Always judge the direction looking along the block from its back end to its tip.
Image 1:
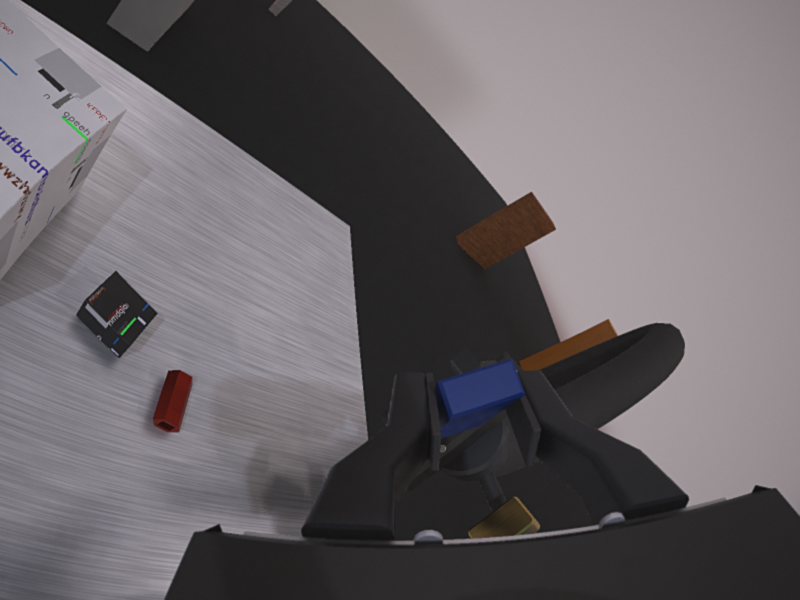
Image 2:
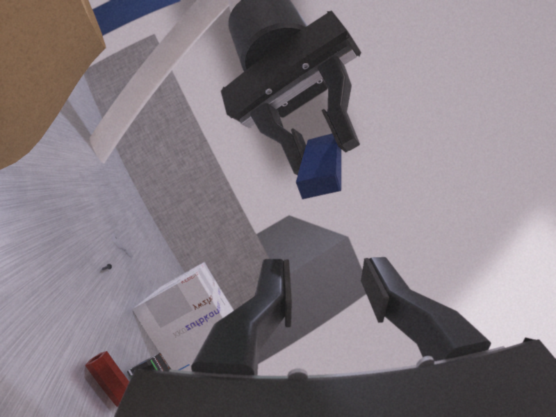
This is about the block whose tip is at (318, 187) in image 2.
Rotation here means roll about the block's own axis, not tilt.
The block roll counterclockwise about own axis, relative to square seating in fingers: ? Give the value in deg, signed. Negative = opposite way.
16
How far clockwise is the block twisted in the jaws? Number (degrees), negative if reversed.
-16
